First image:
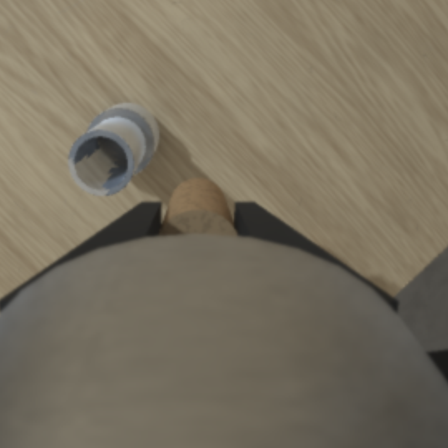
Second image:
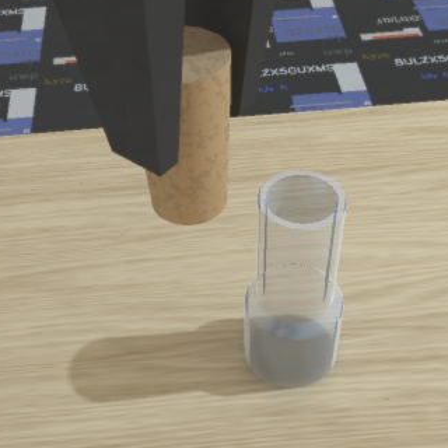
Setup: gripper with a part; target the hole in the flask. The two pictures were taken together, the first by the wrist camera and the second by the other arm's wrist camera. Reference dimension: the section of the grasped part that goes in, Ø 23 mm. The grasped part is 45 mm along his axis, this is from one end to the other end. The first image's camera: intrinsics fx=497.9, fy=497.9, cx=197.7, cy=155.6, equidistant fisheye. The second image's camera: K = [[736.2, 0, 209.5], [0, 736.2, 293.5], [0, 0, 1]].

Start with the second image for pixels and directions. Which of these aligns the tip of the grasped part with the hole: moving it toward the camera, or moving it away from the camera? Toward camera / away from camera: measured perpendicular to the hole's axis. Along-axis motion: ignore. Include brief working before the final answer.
The second image: tip at (189, 198), hole at (301, 198)
The first image: tip at (198, 205), hole at (100, 163)
Let g be the gap along the axis, d the offset away from the second image's camera, and s the offset to the right in the second image
s ≈ -33.5 mm
In the second image it looks -2.0 mm out along the axis: 0.74 g + 0.67 d + 0.06 s = -2.0
In the first image it looks -13.1 mm out along the axis: 0.28 g + 0.95 d - 0.15 s = -13.1
Solving: g = 23.6 mm, d = -26.0 mm
So: away

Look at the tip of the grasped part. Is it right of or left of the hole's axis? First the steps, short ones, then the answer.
Tip at (189, 198), hole at (301, 198)
Gap along the axis ≈ 23.6 mm
Pushed straight in, it lands at (193, 257)
Its miss has a component of 107.5 px left
Scale that way ≈ 3.21 px/mm
Offset = 107.5 / 3.21 = 33.5 mm
So: left

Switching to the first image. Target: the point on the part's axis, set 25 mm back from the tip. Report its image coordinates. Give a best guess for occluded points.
(198, 227)

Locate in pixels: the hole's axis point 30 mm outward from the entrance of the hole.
(85, 180)

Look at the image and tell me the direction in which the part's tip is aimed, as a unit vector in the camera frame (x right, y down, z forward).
[0.00, -0.19, 0.98]

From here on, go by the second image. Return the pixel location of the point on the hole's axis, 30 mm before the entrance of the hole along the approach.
(307, 121)

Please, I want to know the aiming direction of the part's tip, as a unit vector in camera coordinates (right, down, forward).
[0.04, 0.65, 0.76]

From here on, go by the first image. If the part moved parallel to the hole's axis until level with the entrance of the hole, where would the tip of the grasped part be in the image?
(198, 189)
